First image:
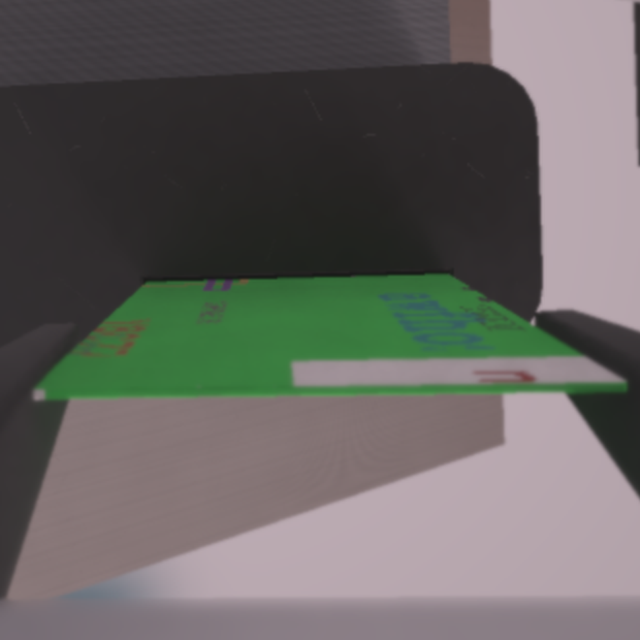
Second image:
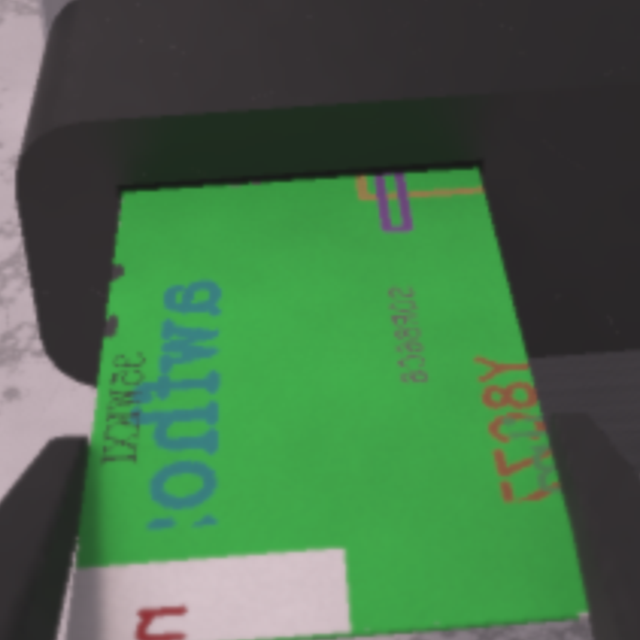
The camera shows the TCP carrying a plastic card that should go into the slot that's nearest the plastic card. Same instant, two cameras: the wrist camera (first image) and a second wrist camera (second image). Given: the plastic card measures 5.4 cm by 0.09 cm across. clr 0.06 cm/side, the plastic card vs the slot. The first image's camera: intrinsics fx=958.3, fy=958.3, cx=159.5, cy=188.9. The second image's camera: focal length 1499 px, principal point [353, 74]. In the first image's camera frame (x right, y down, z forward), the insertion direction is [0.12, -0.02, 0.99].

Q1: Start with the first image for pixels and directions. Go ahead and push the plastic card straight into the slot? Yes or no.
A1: Yes. It's lined up and straight, so slide it straight in.
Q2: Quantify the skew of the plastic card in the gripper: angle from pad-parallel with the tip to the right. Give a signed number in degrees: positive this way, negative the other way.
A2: 2
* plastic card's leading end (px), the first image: [294, 280]
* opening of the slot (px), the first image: [293, 280]
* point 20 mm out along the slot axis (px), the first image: [295, 295]
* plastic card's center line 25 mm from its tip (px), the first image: [298, 299]
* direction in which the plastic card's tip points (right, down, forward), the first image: [0.12, -0.02, 0.99]
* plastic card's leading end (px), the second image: [301, 182]
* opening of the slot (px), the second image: [302, 181]
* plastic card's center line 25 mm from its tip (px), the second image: [307, 280]
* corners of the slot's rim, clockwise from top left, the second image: [121, 187], [480, 162], [480, 174], [122, 199]
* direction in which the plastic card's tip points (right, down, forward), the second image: [-0.06, -0.48, 0.88]
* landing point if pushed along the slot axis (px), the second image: [301, 181]
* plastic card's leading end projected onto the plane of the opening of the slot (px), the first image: [294, 280]
